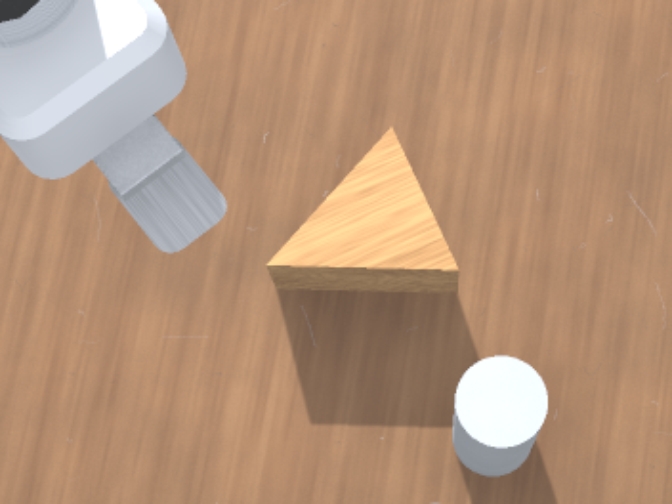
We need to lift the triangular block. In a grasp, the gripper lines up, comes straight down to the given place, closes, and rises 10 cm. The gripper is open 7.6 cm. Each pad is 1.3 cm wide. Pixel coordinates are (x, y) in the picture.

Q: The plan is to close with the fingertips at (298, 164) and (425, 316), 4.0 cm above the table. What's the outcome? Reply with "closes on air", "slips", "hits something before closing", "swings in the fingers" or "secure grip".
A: closes on air
